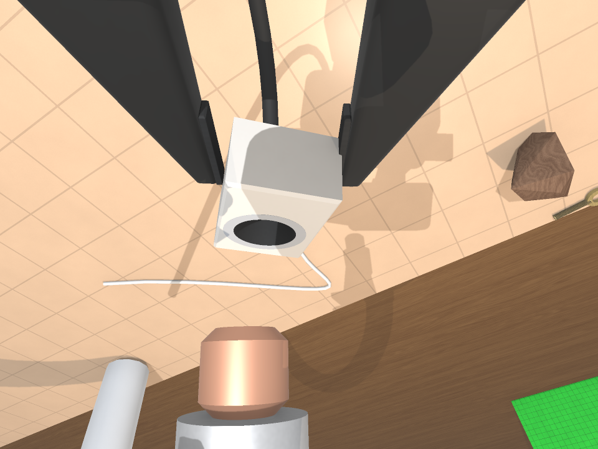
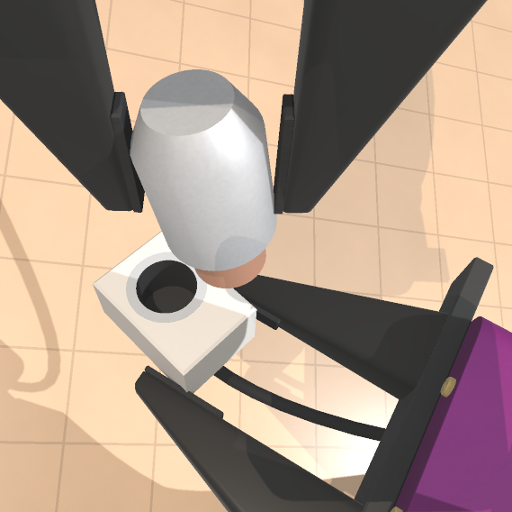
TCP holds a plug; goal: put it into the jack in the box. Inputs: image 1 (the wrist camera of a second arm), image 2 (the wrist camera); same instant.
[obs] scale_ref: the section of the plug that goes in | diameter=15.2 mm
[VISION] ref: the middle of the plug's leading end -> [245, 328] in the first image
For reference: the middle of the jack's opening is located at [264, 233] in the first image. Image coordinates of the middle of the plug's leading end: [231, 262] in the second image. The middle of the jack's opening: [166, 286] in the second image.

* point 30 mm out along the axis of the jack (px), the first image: [254, 357]
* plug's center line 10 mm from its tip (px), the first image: [244, 388]
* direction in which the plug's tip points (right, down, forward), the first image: [-0.02, -0.95, 0.31]
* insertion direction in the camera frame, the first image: [0.03, -0.90, 0.44]
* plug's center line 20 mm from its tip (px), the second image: [214, 202]
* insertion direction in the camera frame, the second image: [-0.01, 0.54, 0.84]
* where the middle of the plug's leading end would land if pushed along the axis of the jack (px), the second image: [231, 320]
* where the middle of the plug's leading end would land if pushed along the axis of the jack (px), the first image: [257, 194]

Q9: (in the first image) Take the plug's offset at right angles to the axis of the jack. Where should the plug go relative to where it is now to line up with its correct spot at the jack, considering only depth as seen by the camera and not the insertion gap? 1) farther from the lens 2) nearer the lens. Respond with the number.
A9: 1

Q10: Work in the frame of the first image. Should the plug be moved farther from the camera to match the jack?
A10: Yes

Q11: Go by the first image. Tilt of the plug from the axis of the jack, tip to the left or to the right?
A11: left

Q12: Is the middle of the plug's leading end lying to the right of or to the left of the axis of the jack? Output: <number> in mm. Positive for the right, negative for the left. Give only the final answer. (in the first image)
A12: -2.4

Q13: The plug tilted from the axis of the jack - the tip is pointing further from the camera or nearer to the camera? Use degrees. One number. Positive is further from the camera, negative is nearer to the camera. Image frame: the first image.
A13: -7
